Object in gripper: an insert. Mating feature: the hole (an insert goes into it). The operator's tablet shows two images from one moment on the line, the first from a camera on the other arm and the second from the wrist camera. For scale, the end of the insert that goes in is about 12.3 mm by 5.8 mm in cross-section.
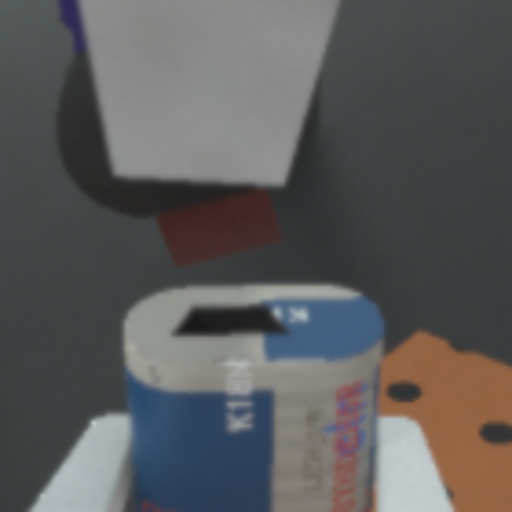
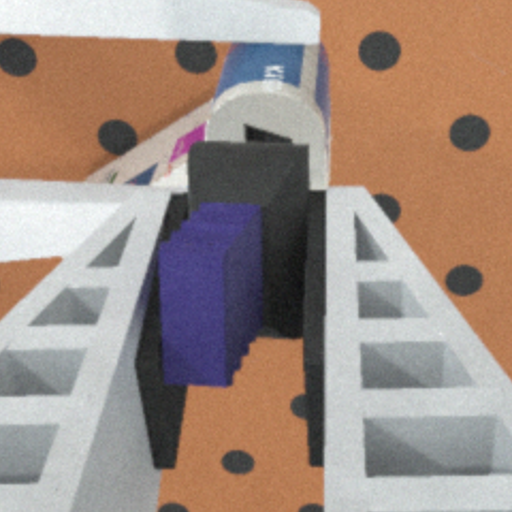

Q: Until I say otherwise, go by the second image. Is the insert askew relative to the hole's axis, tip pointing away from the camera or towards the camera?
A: Away
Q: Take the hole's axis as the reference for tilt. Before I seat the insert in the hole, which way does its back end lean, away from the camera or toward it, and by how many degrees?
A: Toward the camera, by 15 degrees.
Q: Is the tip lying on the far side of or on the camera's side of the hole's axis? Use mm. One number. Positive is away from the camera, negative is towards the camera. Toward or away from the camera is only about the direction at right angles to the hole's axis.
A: 0
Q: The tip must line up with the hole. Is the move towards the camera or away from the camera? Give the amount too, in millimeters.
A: 0 mm
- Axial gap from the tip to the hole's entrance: 9 mm
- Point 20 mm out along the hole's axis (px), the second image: [257, 243]
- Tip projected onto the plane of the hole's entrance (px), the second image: [285, 164]
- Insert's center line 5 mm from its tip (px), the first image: [216, 205]
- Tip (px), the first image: [229, 240]
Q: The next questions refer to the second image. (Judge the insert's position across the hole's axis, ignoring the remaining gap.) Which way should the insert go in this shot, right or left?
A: It should go left.
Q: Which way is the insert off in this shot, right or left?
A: It's off to the right.
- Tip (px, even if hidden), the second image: [280, 198]
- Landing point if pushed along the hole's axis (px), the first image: [230, 310]
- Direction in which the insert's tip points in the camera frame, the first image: [0.17, 0.78, 0.61]
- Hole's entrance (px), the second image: [270, 164]
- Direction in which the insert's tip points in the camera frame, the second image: [0.15, -0.24, 0.96]
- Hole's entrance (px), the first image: [230, 319]
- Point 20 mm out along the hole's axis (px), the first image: [228, 159]
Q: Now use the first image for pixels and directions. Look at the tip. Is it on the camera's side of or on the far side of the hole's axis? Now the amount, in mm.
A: Far side, 2 mm
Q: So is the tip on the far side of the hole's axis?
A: Yes
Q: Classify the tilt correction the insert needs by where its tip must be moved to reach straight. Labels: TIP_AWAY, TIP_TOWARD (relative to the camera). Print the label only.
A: TIP_TOWARD
